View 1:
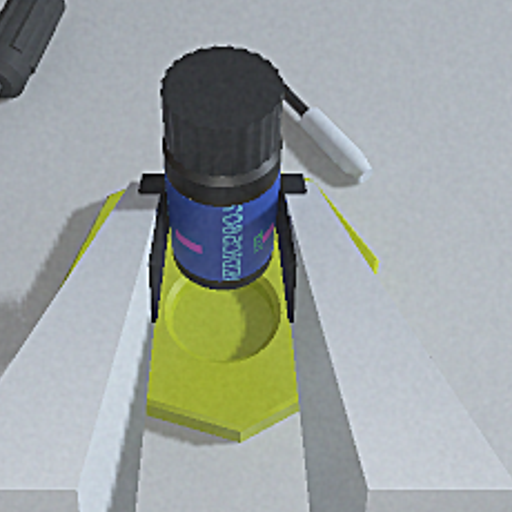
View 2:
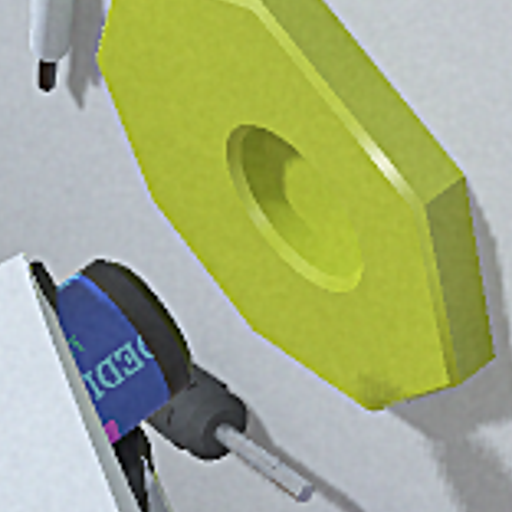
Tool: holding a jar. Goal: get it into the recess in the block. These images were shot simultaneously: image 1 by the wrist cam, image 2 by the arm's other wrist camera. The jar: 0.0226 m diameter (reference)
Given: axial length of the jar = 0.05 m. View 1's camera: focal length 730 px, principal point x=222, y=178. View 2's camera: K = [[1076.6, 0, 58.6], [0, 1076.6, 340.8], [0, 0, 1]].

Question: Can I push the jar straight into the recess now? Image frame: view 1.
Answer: Yes. It's lined up and straight, so push it straight in.
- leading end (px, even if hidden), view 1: x=222, y=252
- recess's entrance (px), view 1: x=222, y=309
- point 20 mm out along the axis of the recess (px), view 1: x=222, y=265
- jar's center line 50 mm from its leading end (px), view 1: x=222, y=86
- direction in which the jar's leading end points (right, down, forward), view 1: [0.00, 0.65, 0.76]
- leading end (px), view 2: x=150, y=316
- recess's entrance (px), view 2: x=291, y=210
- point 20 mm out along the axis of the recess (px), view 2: x=186, y=286
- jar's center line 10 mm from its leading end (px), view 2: x=95, y=356
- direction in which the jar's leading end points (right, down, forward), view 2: [0.80, -0.58, 0.17]
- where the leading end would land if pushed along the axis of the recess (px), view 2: x=295, y=211
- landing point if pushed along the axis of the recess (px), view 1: x=222, y=313
